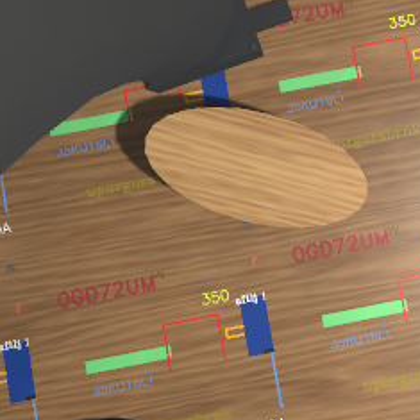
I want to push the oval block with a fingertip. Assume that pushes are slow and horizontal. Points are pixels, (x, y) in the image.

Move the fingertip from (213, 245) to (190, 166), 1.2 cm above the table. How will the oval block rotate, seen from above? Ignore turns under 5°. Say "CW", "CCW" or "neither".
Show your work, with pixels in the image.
In the image, it goes mostly up.
The center of mass is at (259, 165).
The push's line passes left of the center of mass.
Pushing up, left of the center of mass, turns it clockwise.
Answer: CW
